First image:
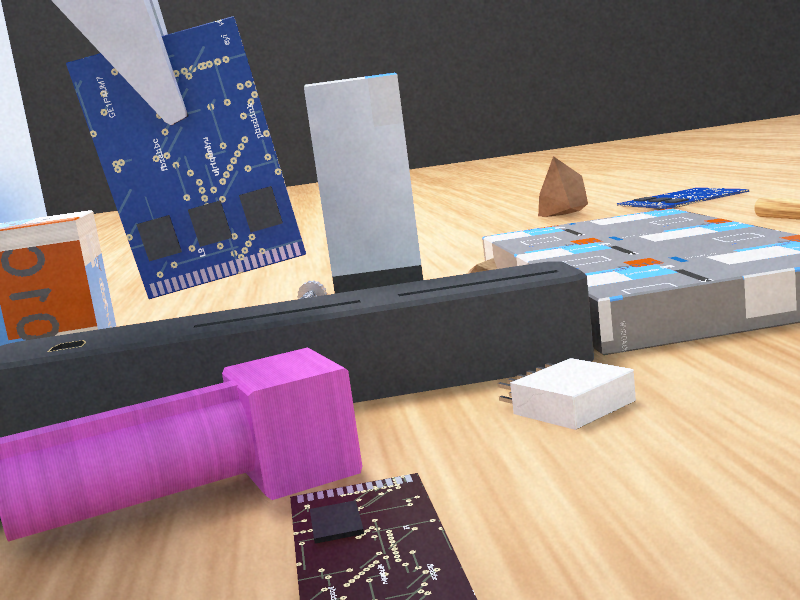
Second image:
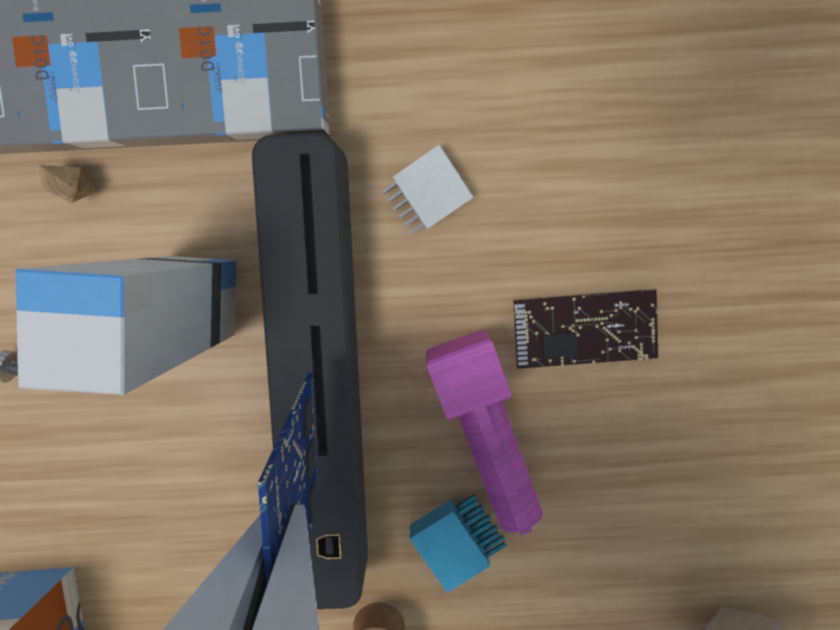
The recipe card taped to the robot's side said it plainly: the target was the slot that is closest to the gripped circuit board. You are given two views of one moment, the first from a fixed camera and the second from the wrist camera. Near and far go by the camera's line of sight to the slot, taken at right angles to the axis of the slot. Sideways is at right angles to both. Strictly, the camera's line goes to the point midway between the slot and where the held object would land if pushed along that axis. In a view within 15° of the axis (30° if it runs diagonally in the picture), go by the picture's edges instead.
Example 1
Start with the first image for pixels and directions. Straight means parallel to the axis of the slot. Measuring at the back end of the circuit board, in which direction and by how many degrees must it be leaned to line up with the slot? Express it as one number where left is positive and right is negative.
-8°

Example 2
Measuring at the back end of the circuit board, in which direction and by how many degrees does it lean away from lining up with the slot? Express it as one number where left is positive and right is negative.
+8°

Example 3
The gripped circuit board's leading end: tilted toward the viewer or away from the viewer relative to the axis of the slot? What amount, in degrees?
0°

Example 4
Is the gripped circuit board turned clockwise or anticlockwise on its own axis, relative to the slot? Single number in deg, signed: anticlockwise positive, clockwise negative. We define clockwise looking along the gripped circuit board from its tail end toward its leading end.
-2

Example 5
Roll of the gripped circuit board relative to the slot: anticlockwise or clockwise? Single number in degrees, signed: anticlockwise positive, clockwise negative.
-2
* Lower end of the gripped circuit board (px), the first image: (228, 276)
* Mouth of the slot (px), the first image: (277, 313)
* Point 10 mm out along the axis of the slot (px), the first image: (272, 278)
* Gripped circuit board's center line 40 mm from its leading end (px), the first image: (180, 132)
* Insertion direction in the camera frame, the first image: [0.13, 0.97, 0.21]
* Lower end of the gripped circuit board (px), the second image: (313, 436)
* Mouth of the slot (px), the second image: (319, 391)
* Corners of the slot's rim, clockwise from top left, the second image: (310, 325), (319, 325), (327, 455), (318, 456)
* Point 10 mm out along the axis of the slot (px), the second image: (313, 399)
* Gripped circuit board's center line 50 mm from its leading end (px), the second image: (281, 532)
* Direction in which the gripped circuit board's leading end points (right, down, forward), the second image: [-0.02, -0.27, 0.96]
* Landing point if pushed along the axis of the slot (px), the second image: (320, 424)
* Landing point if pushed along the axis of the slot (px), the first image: (235, 319)

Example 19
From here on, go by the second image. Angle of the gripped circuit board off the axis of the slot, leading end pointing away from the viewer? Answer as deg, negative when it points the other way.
-6

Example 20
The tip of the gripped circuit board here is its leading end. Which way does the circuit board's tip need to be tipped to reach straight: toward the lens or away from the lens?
Away from the lens, by 6°.

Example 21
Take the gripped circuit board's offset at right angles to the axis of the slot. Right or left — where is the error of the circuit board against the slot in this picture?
Right

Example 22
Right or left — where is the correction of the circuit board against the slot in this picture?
Left
